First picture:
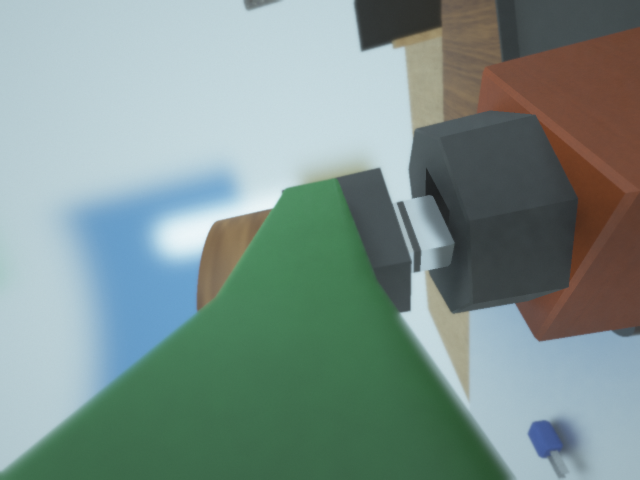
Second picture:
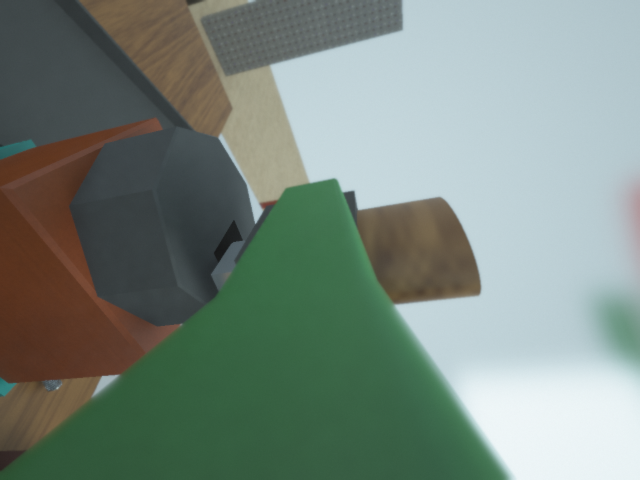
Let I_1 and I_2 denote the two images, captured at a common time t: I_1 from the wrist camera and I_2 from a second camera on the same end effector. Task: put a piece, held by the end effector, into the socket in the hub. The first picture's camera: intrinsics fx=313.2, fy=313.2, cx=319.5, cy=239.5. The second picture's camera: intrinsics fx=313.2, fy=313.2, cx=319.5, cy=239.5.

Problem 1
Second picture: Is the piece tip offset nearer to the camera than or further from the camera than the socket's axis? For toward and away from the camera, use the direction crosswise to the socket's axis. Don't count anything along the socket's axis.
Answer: Nearer

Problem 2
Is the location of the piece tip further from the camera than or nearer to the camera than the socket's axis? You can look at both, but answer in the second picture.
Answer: Nearer

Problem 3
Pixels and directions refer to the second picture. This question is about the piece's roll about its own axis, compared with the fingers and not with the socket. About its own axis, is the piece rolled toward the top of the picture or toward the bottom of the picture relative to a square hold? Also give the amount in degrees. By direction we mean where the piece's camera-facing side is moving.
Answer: Up, 11 deg

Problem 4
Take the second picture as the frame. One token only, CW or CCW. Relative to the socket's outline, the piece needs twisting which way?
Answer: CCW

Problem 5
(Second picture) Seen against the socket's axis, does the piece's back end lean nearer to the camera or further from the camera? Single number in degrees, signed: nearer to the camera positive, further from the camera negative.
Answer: 0

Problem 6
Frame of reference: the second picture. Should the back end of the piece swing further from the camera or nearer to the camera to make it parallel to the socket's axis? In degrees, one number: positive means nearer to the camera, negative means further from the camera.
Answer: 0

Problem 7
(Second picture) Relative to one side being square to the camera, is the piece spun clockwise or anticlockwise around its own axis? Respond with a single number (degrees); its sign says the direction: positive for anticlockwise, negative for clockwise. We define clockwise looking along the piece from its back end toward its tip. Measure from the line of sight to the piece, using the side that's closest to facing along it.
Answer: 32

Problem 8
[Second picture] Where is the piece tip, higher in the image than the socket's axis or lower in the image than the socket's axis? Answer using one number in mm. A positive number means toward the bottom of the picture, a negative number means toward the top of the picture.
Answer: 5.6
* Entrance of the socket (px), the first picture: (436, 203)
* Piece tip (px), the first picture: (441, 229)
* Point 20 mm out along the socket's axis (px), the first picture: (360, 219)
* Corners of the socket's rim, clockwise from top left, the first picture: (426, 167), (449, 211), (446, 241), (425, 197)
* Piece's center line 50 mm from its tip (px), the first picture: (244, 269)
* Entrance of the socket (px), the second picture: (231, 249)
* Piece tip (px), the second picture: (227, 270)
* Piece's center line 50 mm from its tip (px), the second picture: (419, 243)
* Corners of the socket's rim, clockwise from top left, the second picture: (234, 219), (246, 247), (228, 283), (213, 253)
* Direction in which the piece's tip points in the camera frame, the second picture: [-0.97, 0.15, 0.18]
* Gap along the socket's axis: 1.7 mm
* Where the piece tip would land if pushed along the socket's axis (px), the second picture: (221, 271)
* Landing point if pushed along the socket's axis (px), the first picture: (449, 227)

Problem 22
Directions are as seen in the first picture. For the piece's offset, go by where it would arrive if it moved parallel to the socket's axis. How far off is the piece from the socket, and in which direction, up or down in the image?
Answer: 6.6 mm down

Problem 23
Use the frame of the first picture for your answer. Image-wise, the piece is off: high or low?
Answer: Low
